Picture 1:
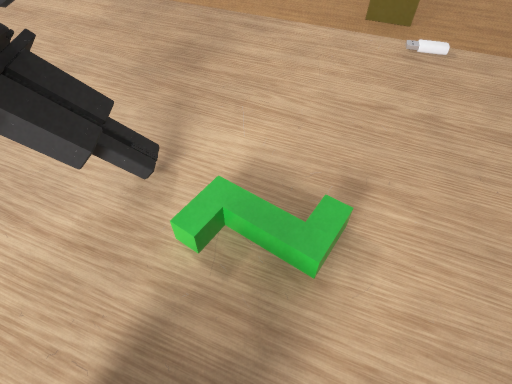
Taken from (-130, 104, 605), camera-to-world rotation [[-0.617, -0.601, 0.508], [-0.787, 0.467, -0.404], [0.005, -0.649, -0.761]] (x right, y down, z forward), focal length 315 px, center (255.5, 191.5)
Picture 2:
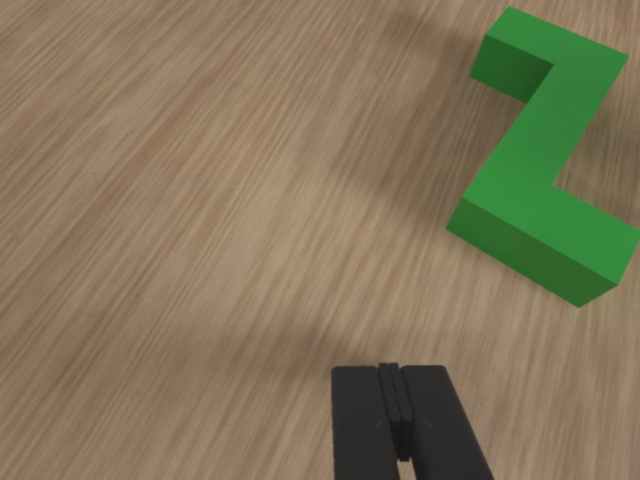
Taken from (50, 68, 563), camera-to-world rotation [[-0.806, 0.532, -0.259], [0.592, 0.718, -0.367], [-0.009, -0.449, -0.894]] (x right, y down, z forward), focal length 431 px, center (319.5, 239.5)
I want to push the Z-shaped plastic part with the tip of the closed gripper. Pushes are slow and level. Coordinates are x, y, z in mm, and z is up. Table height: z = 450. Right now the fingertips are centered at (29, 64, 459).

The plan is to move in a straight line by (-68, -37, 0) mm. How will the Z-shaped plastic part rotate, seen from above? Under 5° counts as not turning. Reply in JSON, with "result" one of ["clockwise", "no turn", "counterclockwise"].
{"result": "clockwise"}

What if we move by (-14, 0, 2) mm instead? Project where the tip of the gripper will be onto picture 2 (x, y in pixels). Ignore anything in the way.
(432, 344)

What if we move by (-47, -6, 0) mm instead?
(508, 252)

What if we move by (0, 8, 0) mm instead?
(411, 409)

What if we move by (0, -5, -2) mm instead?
(372, 365)

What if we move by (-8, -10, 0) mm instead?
(385, 326)
